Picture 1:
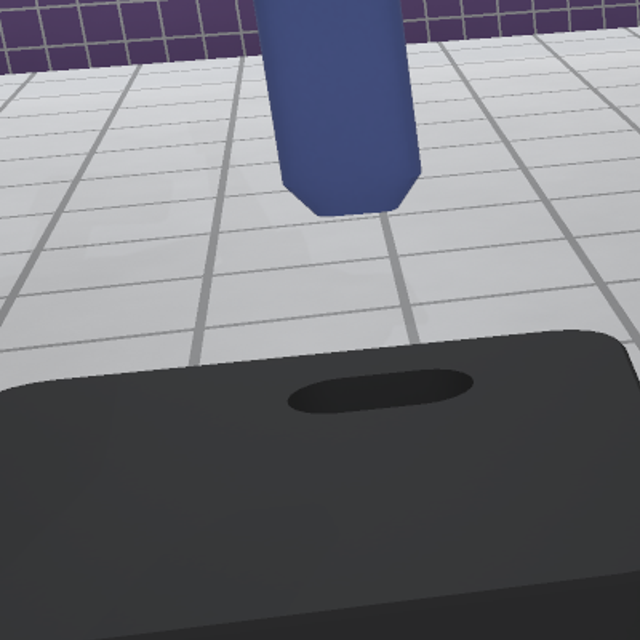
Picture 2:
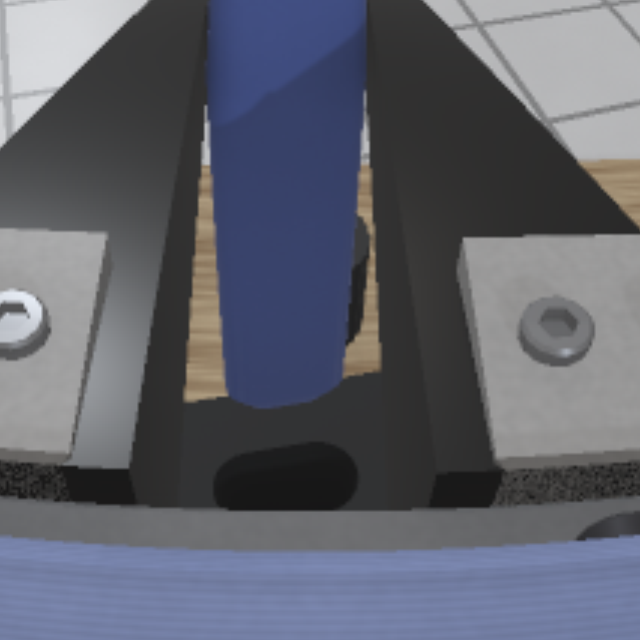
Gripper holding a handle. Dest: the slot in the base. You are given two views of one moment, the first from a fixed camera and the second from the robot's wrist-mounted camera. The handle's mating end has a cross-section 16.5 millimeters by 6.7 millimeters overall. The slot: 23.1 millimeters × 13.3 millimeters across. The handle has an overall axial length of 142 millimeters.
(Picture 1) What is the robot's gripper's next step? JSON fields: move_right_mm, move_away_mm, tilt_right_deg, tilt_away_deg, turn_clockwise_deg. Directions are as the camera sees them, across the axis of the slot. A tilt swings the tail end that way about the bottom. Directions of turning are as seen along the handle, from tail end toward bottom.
{"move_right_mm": -0.1, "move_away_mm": -2.0, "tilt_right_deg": 0, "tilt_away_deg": 0, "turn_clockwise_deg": 0}
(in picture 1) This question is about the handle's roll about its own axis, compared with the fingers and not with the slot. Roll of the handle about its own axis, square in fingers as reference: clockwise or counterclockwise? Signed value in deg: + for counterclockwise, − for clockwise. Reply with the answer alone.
12
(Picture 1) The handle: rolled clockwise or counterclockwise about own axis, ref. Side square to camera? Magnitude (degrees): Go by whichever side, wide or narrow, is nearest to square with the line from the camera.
clockwise, 3°
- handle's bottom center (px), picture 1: (357, 210)
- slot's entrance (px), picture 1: (381, 390)
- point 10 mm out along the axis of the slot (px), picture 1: (370, 314)
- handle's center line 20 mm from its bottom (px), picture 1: (333, 42)
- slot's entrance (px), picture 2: (286, 482)
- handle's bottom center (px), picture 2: (284, 393)
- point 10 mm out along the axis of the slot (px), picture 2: (286, 450)
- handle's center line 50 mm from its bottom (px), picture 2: (286, 128)
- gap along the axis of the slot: 22.6 mm
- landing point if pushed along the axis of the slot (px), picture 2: (283, 471)
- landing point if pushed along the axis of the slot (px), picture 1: (381, 385)
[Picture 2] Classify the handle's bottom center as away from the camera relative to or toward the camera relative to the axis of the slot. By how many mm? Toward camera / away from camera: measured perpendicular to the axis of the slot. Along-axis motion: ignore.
away, 2.0 mm
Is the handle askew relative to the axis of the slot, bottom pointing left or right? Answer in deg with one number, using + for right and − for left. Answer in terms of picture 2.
0
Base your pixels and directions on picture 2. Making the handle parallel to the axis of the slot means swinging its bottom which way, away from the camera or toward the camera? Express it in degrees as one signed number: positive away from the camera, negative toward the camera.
0
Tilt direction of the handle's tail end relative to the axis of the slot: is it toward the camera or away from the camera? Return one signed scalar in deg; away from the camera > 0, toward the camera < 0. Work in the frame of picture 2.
0
